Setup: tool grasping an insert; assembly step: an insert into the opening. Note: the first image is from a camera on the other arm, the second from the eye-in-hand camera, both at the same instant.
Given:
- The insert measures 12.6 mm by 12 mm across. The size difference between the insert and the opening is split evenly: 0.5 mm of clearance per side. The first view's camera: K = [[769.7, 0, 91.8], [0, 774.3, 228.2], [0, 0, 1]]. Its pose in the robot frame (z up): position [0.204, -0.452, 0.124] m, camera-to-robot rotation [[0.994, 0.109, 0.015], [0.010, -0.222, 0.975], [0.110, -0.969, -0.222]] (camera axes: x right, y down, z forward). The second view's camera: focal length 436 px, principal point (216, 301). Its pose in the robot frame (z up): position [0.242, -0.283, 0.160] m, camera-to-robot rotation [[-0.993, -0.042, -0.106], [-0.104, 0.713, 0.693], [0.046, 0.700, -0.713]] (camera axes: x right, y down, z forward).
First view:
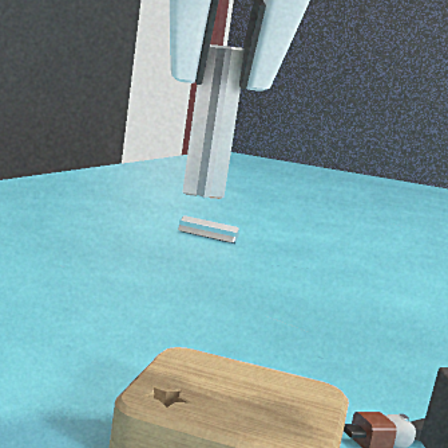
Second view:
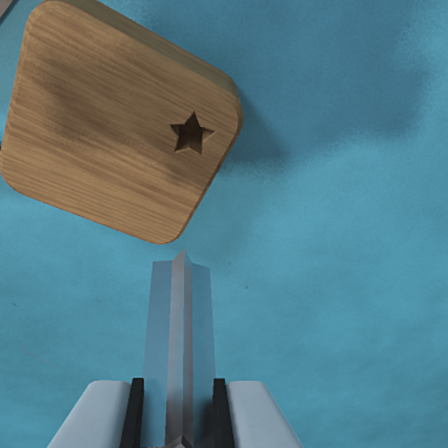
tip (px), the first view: (202, 195)
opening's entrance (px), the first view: (166, 395)
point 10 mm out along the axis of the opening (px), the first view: (170, 366)
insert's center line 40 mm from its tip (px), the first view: (221, 62)
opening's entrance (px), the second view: (191, 136)
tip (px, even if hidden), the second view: (180, 269)
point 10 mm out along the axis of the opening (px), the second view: (191, 149)
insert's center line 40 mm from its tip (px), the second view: (177, 432)
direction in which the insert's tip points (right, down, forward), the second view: [-0.05, -0.70, 0.71]
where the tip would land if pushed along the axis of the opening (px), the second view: (183, 142)
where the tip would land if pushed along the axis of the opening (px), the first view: (174, 393)
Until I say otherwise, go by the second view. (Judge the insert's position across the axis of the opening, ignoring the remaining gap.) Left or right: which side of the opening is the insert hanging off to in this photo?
left
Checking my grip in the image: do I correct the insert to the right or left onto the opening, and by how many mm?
Right, 3 mm
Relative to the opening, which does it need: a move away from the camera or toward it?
toward
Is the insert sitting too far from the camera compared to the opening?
Yes
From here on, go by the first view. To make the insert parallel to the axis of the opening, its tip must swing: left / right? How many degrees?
0.0 deg
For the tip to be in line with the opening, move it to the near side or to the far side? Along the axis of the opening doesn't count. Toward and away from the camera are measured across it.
near side
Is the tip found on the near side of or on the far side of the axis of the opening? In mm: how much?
far side, 3 mm
